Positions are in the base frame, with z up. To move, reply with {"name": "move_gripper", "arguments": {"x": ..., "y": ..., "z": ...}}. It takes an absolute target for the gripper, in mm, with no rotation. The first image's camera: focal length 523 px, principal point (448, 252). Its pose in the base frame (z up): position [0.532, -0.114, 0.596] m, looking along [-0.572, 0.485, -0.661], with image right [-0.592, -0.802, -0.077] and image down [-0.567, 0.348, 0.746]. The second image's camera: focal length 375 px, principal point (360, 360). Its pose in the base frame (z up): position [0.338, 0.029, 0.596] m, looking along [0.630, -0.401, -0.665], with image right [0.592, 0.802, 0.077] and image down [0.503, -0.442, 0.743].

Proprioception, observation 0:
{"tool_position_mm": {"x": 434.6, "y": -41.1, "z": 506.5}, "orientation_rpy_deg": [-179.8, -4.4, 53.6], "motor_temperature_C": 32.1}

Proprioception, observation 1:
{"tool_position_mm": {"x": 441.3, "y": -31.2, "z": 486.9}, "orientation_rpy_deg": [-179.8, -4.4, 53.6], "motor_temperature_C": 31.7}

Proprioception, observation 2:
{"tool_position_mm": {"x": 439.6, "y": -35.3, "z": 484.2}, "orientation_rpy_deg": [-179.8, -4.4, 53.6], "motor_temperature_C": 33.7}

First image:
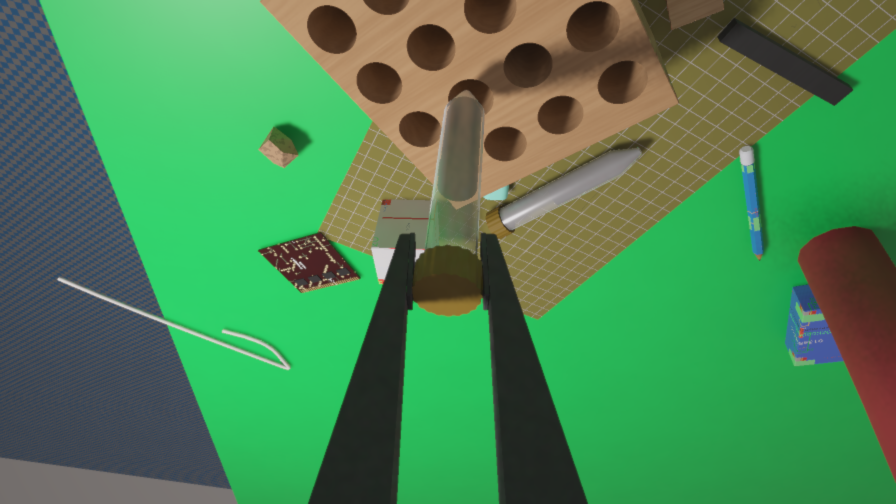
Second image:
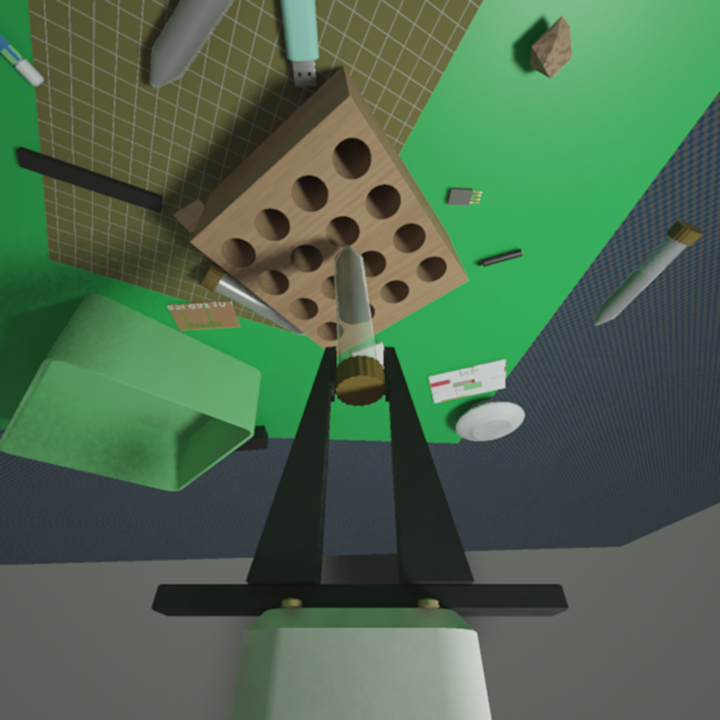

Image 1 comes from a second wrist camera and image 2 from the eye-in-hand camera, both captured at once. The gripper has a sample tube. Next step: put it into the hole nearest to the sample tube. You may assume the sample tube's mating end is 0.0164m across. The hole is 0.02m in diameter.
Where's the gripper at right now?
{"x": 439.6, "y": -35.3, "z": 484.2}

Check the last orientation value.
[-179.8, -4.4, 53.6]

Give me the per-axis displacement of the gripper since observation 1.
{"x": -1.7, "y": -4.1, "z": -2.7}

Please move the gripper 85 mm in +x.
{"name": "move_gripper", "arguments": {"x": 524.6, "y": -35.3, "z": 484.2}}
